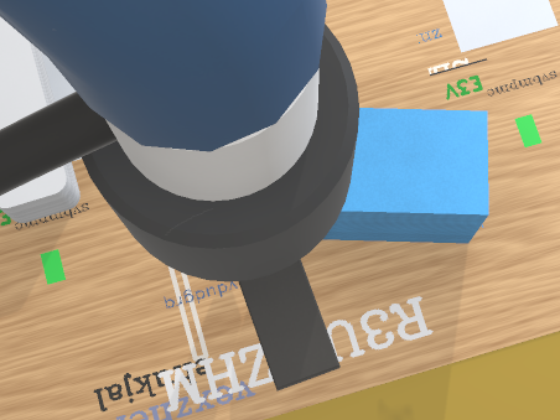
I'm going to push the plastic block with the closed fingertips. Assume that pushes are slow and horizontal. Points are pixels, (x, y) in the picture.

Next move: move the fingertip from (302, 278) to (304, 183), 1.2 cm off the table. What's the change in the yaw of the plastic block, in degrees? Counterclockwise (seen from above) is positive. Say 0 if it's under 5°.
-34
